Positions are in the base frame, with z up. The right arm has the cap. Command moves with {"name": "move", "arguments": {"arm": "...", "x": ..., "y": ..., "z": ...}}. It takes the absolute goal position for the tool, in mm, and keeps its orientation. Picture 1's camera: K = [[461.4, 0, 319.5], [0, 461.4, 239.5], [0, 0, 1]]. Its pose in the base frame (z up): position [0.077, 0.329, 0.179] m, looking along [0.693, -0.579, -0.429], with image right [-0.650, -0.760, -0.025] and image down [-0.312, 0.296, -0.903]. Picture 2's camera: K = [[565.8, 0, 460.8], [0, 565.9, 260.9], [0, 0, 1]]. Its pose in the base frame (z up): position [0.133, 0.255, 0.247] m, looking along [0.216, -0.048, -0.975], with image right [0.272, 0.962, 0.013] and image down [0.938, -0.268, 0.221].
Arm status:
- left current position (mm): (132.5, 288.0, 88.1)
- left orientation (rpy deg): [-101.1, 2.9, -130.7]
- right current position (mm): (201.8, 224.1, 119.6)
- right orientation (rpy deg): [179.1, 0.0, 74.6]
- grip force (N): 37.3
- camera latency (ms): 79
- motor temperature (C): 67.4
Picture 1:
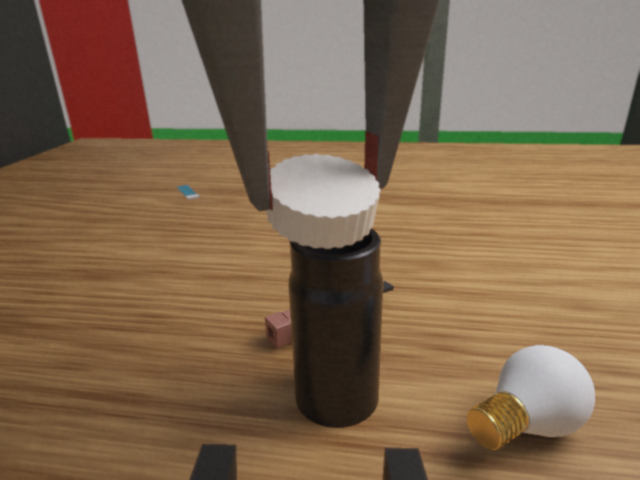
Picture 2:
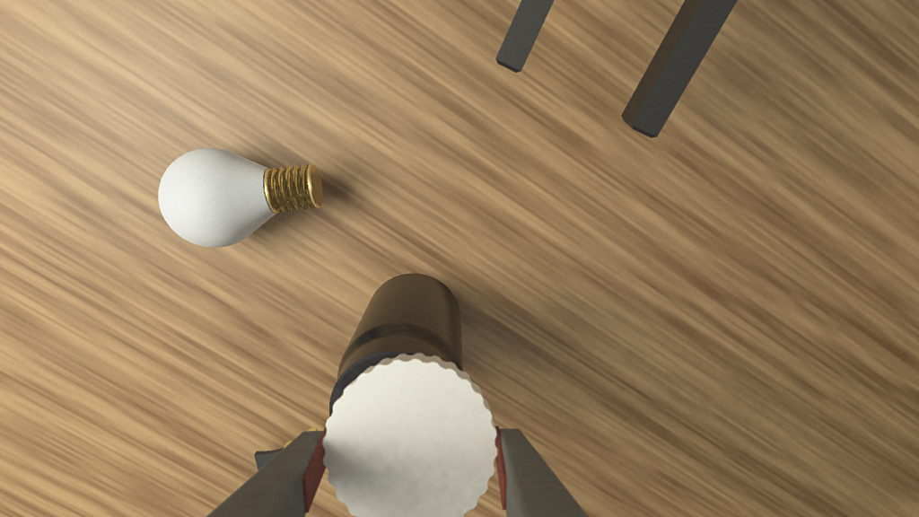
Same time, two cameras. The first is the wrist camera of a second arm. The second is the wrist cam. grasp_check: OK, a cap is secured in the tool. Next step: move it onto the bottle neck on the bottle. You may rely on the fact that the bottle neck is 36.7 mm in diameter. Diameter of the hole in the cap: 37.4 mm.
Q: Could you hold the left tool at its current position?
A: {"name": "move", "arguments": {"arm": "left", "x": 132.5, "y": 288.0, "z": 88.1}}
